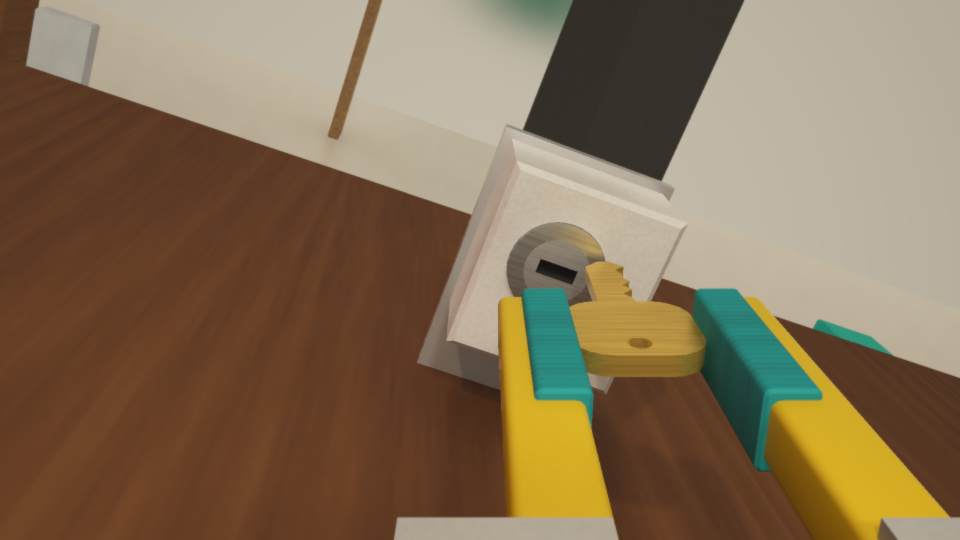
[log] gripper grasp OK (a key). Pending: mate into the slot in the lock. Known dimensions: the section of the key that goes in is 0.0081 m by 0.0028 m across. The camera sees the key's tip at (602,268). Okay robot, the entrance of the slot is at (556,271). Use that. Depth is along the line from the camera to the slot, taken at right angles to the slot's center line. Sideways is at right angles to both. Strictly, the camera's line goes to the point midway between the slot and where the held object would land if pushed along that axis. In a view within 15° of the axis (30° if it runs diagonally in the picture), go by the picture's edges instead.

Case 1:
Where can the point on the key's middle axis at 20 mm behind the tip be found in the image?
(618,304)
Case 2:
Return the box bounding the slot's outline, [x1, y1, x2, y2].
[535, 258, 577, 284]
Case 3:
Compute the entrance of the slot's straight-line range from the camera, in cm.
16.8 cm
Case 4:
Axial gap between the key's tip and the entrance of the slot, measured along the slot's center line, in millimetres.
1.8 mm
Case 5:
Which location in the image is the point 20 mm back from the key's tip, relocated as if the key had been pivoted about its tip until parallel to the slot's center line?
(618,304)
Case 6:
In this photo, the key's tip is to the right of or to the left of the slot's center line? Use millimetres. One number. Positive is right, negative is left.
9.3
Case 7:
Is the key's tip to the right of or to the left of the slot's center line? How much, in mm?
9.3 mm right
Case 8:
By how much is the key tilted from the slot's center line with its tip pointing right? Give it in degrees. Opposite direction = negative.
0
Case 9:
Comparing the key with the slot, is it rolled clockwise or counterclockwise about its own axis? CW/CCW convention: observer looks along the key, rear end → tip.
counterclockwise
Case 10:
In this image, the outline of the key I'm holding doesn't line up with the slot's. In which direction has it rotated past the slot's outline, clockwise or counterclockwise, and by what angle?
Counterclockwise, 20°.
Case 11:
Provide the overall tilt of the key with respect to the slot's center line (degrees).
0
